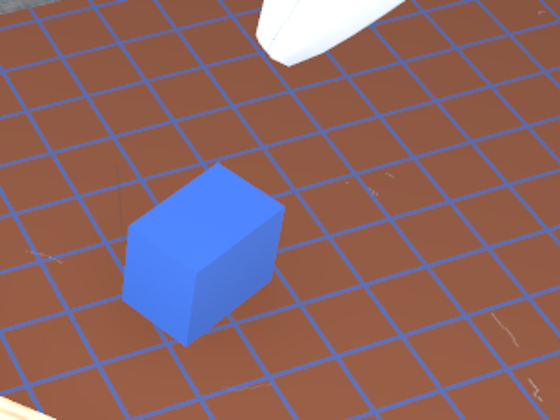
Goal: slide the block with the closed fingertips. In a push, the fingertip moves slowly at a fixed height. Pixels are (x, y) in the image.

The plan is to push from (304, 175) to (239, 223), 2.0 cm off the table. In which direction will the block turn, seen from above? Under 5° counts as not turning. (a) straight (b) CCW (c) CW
a
